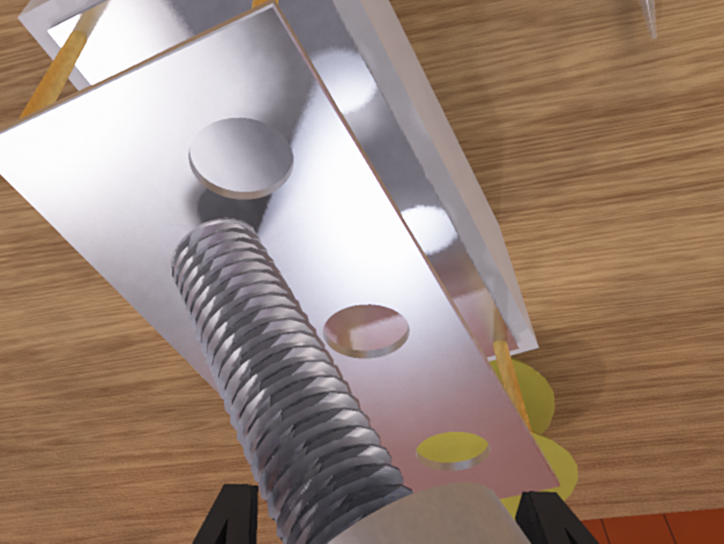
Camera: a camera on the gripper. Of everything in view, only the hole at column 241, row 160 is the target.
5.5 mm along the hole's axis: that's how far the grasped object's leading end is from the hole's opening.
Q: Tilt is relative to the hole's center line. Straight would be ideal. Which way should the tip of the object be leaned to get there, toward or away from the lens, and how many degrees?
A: Toward the lens, 9°
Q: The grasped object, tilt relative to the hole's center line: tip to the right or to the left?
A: left
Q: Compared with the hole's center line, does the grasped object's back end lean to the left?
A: no
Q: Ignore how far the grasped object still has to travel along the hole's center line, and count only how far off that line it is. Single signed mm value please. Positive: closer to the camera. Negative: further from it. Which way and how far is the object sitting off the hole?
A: -21.8
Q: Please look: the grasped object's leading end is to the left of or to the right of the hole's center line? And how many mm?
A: 2.8 mm left
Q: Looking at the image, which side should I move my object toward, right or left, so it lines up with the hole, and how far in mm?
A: Right, 2.8 mm
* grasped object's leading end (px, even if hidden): (214, 253)
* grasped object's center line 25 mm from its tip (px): (258, 340)
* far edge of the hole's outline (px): (235, 198)
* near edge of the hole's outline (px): (247, 118)
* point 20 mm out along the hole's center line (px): (232, 233)
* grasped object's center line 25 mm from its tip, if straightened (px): (198, 358)
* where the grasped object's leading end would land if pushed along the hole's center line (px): (217, 234)
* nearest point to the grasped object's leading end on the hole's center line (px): (238, 178)
